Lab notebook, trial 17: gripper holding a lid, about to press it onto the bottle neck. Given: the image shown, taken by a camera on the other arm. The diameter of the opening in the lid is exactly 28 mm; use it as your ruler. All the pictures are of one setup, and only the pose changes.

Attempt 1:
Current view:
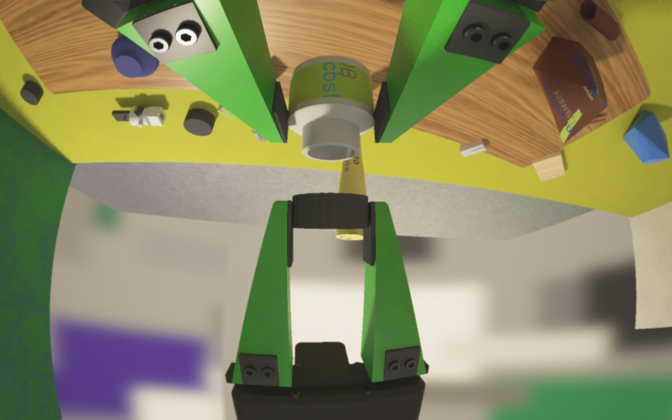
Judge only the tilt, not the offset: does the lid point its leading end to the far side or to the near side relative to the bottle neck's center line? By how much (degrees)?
Near side, 3°
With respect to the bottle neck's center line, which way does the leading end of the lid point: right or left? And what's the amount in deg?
0°
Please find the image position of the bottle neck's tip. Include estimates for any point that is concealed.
(331,153)
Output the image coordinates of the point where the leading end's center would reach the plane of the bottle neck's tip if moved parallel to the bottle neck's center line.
(330,153)

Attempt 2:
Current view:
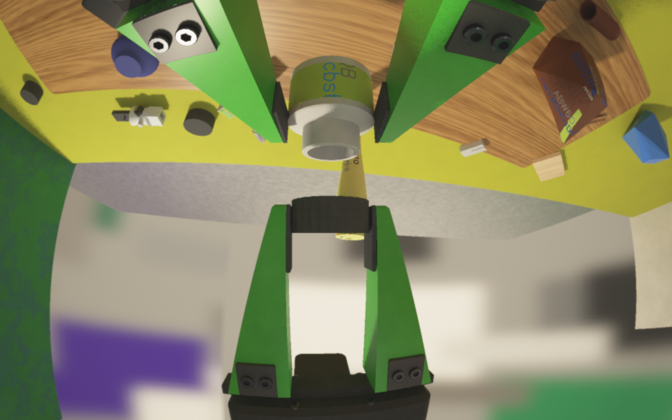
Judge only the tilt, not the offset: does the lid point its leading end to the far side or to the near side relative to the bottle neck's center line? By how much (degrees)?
0°
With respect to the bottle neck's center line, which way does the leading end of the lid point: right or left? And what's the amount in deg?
0°
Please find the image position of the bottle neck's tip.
(331,153)
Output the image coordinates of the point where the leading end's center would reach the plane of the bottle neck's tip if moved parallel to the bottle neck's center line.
(330,152)

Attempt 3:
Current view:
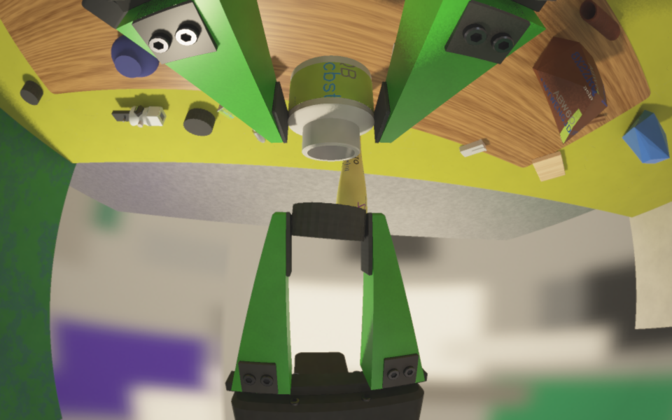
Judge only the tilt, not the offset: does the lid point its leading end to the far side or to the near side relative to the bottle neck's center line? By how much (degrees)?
Far side, 2°
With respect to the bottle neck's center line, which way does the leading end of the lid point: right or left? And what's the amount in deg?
Right, 5°
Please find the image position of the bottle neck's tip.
(331,153)
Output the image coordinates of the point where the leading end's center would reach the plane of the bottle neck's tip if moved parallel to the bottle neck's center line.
(329,155)

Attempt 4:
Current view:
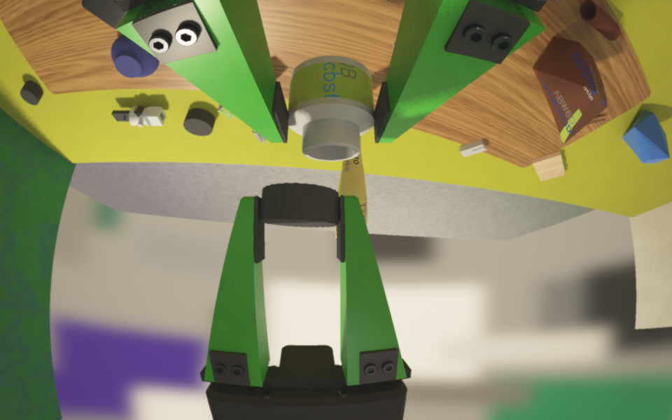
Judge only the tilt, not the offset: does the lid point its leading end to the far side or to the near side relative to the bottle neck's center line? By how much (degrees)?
Far side, 3°
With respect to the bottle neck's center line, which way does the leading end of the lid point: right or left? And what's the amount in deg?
Right, 2°
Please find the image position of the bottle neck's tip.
(331,153)
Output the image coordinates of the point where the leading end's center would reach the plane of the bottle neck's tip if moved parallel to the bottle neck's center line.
(301,152)

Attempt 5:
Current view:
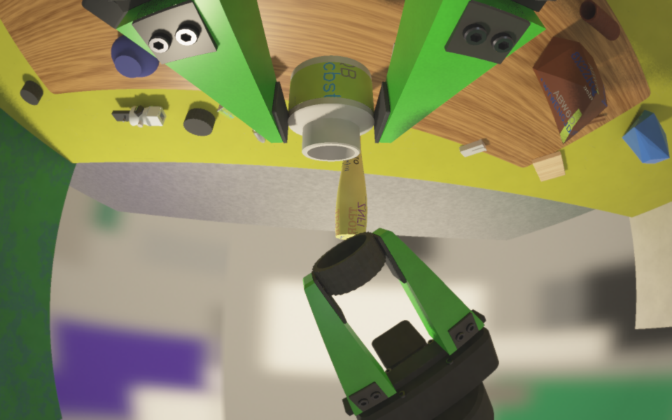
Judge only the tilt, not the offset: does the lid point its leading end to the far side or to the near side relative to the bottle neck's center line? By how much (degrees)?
Near side, 13°
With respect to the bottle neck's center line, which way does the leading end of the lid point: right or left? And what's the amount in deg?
Left, 32°
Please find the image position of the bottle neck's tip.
(331,153)
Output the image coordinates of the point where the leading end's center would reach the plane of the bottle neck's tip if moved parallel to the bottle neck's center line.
(341,159)

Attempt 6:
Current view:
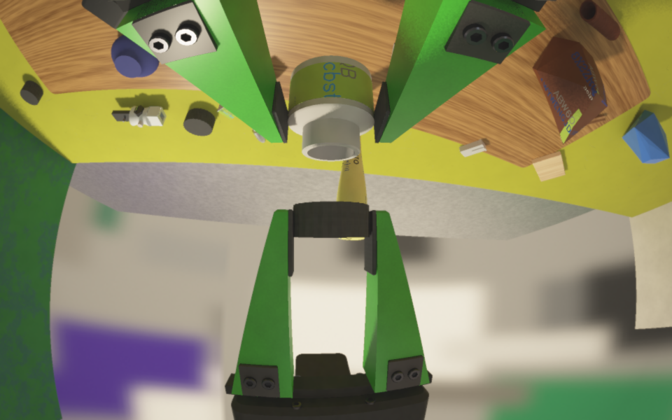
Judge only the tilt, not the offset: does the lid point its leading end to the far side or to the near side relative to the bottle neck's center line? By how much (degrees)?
0°
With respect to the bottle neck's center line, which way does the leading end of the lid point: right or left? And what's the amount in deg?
0°
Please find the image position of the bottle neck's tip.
(331,153)
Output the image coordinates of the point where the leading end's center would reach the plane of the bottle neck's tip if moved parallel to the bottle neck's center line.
(331,153)

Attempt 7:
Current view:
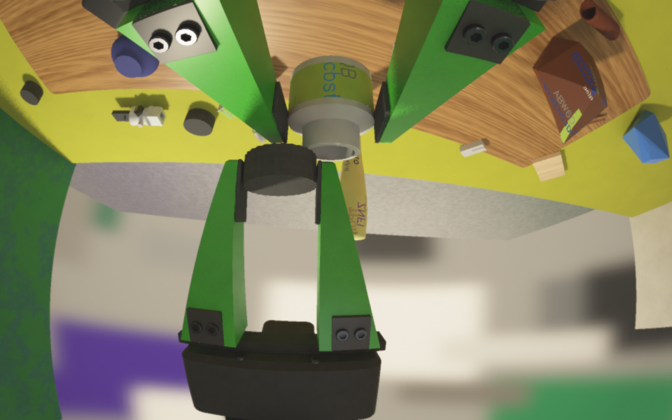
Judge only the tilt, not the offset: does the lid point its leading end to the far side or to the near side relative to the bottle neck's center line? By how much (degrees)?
Far side, 6°
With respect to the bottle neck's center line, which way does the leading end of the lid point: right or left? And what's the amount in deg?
Left, 2°
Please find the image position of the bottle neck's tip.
(331,153)
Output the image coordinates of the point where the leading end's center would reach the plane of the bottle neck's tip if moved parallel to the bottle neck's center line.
(280,154)

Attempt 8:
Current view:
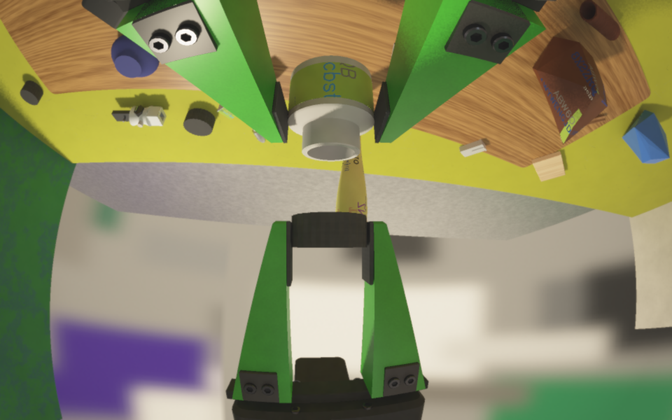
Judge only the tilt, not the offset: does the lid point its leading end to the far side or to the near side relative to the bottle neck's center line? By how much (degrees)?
Far side, 3°
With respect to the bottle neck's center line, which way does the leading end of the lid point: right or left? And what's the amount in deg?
0°
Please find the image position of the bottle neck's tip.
(331,153)
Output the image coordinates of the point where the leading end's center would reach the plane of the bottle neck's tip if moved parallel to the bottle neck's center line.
(329,154)
